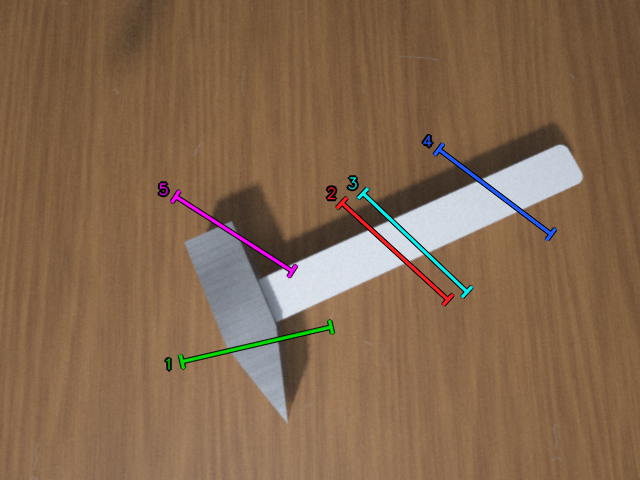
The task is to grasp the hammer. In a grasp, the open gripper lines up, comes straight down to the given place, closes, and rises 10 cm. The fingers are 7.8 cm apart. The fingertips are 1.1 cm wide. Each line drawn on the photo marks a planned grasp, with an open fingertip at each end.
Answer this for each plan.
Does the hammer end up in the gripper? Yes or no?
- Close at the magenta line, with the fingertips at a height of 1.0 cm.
No
